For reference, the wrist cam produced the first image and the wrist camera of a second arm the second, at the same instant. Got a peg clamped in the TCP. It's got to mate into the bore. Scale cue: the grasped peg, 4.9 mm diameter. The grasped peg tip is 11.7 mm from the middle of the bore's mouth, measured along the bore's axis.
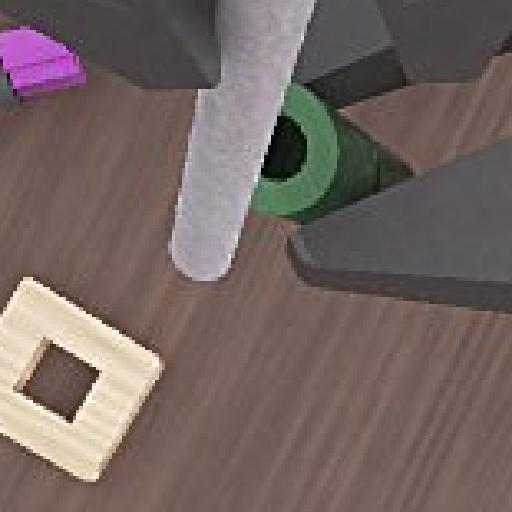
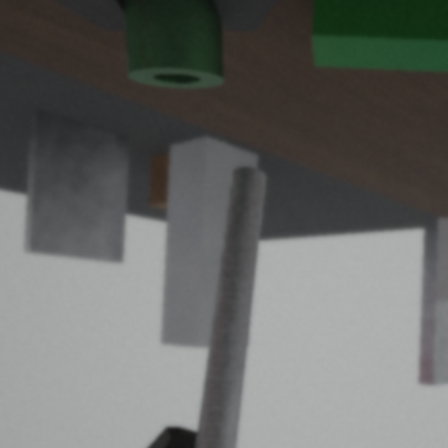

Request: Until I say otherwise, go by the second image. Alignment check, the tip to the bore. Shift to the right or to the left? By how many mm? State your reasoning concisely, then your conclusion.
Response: Tip at (249, 175), bore at (177, 79)
Gap along the axis ≈ 11.7 mm
Pushed straight in, it lands at (246, 90)
Its miss has a component of 69.4 px to the right
Scale that way ≈ 7.66 px/mm
Offset = 69.4 / 7.66 = 9.1 mm
Final answer: left, 9.1 mm
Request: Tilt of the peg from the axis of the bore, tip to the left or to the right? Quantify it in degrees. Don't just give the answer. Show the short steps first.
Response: Tip at (249, 175)
30 mm back along its center line: (223, 382)
If it were straight, that would be at (254, 376)
The difference has a component of 33.8 px to the left
At about 7.23 px/mm, that's 33.8 / 7.23 = 4.7 mm
Its rear end leans asin(4.7 / 30) = 9° that way, so its tip points to the right
Final answer: right, 9 deg
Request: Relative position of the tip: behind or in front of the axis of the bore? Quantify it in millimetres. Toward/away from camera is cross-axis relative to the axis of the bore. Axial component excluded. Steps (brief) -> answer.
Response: The second image: tip at (249, 175), bore at (177, 79)
The first image: tip at (200, 252), bore at (274, 146)
Let g be the gap along the axis, d the offset away from the second image's camera, and s the offset to the right in the second image
s ≈ 9.1 mm
In the second image it looks 12.4 mm out along the axis: 0.98 g + 0.19 d - 0.01 s = 12.4
In the first image it looks 2.4 mm out along the axis: 0.31 g + 0.74 d - 0.6 s = 2.4
Solving: g = 11.6 mm, d = 5.7 mm
Final answer: behind, 5.7 mm
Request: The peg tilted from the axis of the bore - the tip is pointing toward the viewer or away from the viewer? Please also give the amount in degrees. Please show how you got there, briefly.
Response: If it were straight, the peg would be seen about 88° from end-on
It's seen about 59° from end-on
Its rear end leans 88 - 59 = 29° toward the viewer, so its tip points away from the viewer
Final answer: away, 29 deg
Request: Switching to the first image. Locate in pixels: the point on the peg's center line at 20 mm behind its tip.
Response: (224, 158)
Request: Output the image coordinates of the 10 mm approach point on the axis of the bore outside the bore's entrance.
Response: (238, 127)
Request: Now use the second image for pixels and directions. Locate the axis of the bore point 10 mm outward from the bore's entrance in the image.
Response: (181, 160)
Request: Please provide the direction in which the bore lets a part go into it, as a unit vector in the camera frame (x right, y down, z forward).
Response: [0.00, -0.98, -0.18]
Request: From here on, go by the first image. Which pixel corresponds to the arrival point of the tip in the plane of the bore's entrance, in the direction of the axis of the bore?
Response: (245, 261)
